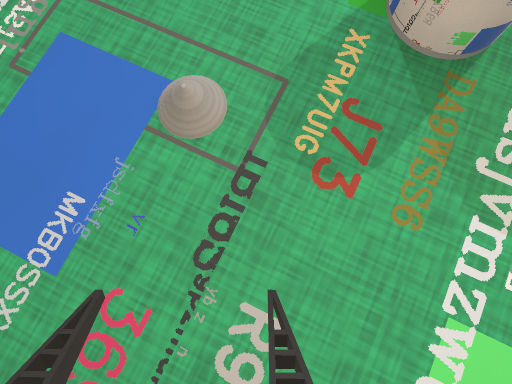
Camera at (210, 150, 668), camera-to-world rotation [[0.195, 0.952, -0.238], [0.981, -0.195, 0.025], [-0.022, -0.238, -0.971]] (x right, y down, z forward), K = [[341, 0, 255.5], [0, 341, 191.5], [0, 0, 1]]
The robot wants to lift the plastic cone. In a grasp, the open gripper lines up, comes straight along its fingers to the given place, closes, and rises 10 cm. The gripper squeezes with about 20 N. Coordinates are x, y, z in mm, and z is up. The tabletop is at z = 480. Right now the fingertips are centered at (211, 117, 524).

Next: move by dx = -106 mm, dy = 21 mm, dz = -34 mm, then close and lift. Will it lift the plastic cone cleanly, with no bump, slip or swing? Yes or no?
No

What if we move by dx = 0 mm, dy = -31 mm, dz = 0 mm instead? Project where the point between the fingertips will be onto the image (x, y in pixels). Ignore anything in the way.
(109, 309)
